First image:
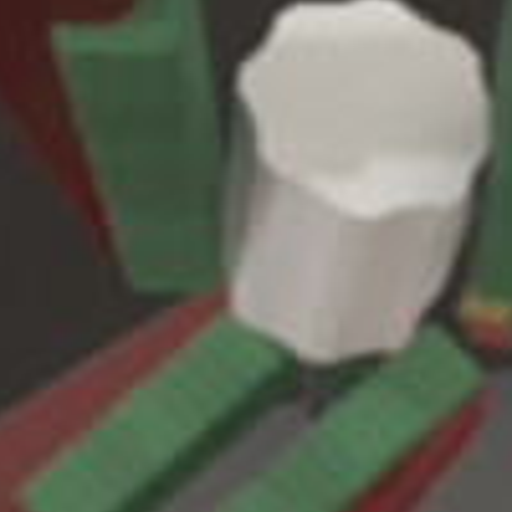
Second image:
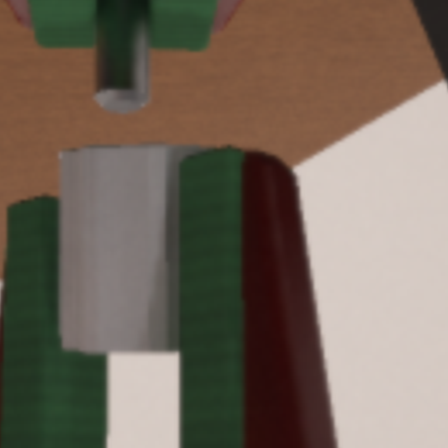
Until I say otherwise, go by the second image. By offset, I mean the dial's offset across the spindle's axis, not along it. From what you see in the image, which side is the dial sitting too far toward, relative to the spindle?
The right
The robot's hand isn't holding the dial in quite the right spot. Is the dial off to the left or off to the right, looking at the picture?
It's off to the right.
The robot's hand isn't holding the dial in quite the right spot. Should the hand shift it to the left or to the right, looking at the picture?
It should shift it to the left.
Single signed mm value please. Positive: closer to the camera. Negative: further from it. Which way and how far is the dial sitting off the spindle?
-1.9
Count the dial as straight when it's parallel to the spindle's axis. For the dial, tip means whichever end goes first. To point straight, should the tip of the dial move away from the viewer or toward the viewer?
away
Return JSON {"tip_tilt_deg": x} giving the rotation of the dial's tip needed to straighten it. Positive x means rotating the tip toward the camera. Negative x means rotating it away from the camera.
{"tip_tilt_deg": -12}
